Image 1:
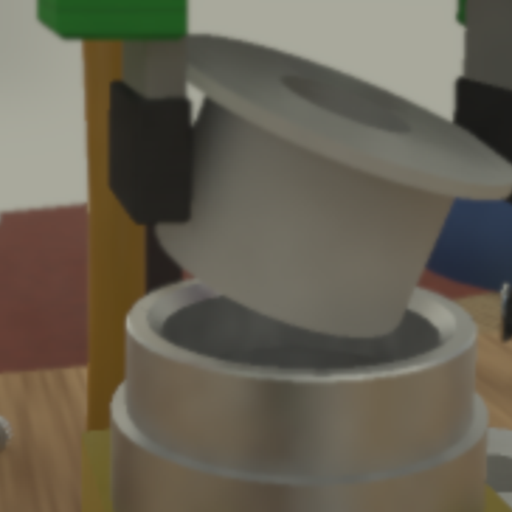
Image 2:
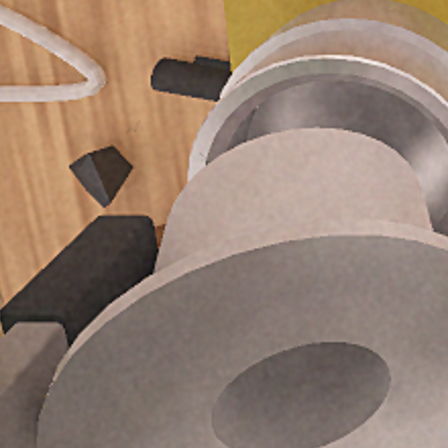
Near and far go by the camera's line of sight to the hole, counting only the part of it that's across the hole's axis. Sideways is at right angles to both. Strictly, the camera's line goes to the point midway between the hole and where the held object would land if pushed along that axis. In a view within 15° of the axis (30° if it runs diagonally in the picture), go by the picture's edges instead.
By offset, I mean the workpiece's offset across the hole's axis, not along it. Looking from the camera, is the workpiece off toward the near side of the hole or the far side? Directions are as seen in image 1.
Near side
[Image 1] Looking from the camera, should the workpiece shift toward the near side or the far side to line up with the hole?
Far side
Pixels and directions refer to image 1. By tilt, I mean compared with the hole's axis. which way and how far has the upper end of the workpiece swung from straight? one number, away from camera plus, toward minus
-5°
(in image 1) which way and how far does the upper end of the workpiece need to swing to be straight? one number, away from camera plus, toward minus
+5°
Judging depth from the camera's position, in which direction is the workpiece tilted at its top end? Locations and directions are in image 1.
Toward the camera's position
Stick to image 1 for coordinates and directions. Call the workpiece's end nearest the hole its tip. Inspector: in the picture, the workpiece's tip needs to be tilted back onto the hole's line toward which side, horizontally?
Right
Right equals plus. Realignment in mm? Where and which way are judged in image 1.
3.1 mm
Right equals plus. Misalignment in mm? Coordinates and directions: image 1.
-3.1 mm
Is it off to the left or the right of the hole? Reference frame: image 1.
left
